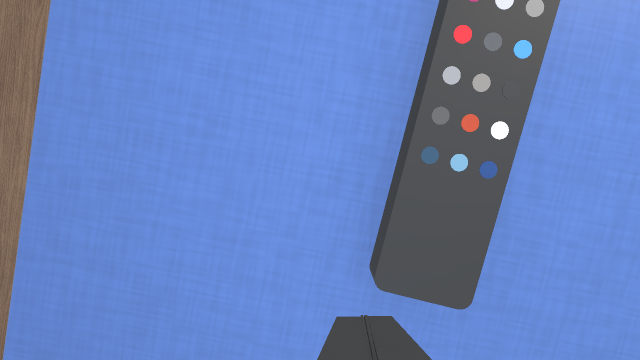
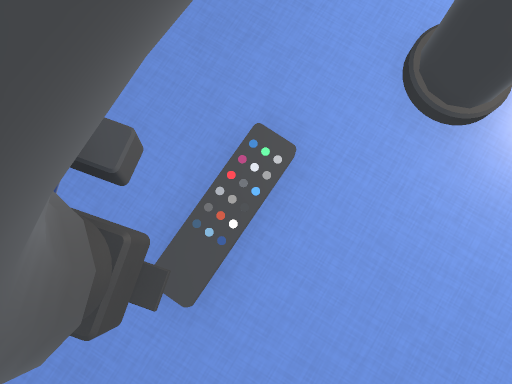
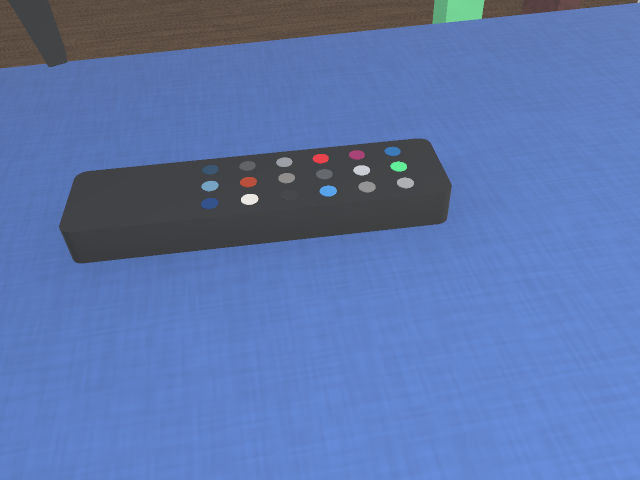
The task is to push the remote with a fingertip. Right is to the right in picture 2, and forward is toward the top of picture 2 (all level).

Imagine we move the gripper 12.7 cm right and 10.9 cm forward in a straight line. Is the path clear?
Yes.
